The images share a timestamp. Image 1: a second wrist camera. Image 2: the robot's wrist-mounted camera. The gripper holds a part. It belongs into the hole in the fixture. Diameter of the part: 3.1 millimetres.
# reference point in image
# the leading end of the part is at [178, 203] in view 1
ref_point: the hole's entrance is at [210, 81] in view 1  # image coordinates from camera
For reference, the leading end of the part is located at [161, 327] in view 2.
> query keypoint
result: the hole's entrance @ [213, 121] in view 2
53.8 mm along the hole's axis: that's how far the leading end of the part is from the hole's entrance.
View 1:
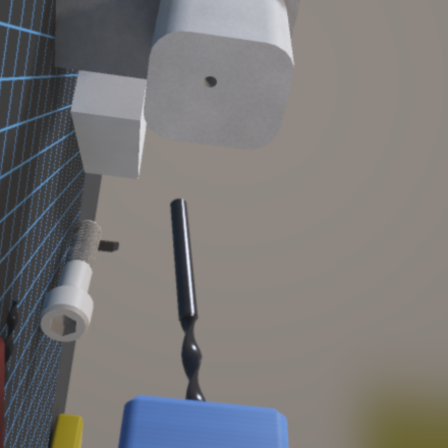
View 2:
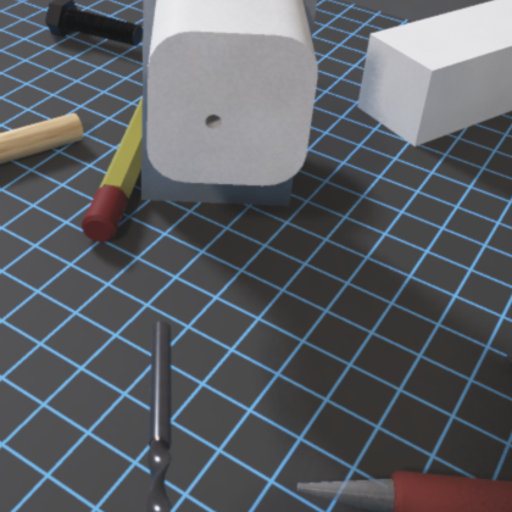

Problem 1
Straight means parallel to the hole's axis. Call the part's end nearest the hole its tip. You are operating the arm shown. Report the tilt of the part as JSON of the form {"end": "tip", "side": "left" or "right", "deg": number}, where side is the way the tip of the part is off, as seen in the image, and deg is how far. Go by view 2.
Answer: {"end": "tip", "side": "left", "deg": 2}
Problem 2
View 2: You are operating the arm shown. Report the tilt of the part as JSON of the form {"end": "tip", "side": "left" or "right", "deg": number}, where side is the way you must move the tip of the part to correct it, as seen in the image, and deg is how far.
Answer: {"end": "tip", "side": "right", "deg": 2}
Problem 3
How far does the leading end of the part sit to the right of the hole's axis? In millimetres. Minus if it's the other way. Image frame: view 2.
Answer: -8
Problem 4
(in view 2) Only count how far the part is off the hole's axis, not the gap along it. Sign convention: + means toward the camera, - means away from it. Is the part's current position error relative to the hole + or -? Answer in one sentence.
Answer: The error is -.
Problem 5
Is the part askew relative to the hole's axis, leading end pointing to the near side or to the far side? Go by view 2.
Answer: far side
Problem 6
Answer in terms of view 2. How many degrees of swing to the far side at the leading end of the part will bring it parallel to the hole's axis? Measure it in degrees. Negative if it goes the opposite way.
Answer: -8
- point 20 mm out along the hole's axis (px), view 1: [207, 129]
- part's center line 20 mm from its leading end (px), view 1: [186, 293]
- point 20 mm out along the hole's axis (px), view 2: [213, 177]
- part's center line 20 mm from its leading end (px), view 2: [160, 419]
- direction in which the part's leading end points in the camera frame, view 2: [-0.04, -0.44, 0.90]
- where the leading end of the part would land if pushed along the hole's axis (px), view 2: [173, 141]
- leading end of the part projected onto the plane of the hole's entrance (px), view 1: [193, 51]
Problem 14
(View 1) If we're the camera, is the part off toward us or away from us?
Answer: toward us
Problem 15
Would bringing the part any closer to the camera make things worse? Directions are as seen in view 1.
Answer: Yes
